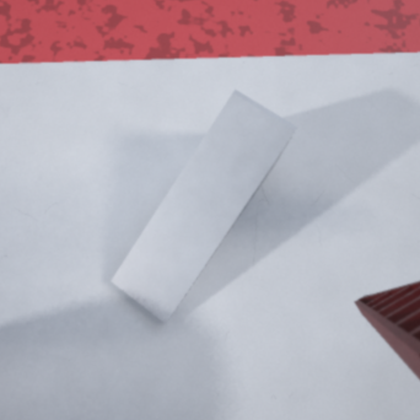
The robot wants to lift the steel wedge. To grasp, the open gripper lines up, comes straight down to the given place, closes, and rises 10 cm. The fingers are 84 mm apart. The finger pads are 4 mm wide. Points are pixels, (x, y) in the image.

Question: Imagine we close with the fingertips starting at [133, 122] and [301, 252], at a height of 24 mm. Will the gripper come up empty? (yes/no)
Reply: no
